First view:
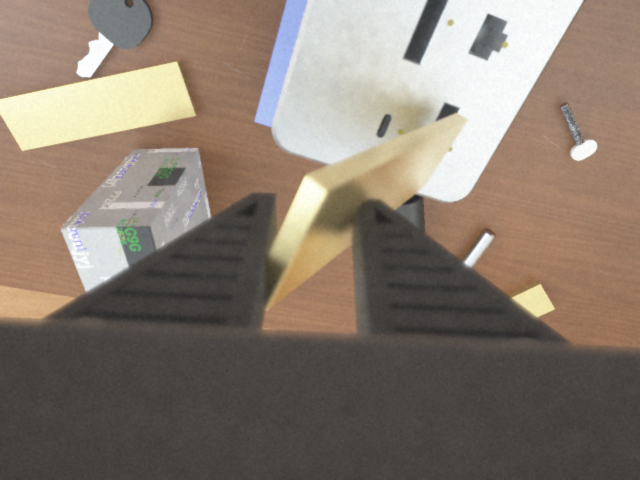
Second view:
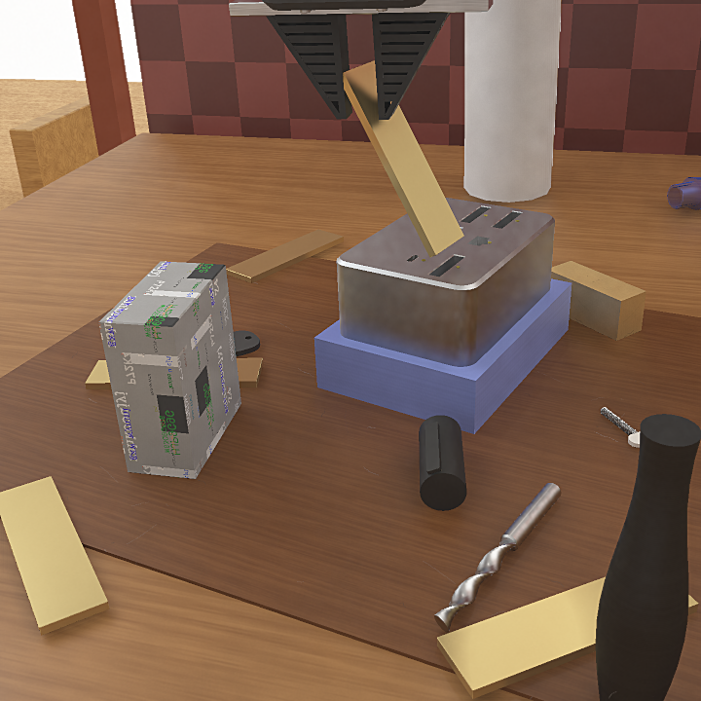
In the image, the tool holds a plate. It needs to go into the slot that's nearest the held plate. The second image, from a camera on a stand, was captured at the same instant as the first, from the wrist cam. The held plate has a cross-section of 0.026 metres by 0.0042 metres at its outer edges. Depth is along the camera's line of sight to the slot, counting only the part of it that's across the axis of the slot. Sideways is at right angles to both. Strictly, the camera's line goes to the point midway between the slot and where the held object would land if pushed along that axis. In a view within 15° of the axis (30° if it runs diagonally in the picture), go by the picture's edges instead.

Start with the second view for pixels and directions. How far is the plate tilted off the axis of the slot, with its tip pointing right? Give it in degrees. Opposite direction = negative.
27

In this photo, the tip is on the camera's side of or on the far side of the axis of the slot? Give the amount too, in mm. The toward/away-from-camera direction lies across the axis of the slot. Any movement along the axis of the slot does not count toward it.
Far side, 1 mm

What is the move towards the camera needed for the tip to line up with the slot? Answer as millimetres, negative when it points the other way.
1

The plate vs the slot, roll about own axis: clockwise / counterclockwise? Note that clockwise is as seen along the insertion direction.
Clockwise

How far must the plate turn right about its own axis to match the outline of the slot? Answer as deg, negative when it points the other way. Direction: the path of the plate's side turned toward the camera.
5

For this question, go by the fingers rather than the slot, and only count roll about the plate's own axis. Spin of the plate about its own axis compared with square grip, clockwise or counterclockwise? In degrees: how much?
Clockwise, 24°

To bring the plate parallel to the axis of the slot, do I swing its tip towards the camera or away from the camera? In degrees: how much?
Away, 15°

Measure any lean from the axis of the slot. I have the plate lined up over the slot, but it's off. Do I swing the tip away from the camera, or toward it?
Away from the camera.
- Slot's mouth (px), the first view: [434, 143]
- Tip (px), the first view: [440, 150]
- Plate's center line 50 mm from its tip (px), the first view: [386, 185]
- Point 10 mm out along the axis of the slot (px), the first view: [440, 154]
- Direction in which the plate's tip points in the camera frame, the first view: [0.48, -0.33, 0.81]
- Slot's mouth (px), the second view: [446, 265]
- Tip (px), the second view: [447, 246]
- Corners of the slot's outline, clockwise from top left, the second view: [428, 274], [454, 254], [464, 256], [439, 276]
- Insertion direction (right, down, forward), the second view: [0.04, 0.88, 0.48]
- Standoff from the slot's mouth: 9 mm
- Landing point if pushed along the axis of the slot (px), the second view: [447, 264]
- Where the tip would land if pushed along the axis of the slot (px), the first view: [434, 140]

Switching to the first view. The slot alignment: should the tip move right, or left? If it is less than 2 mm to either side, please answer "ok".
ok
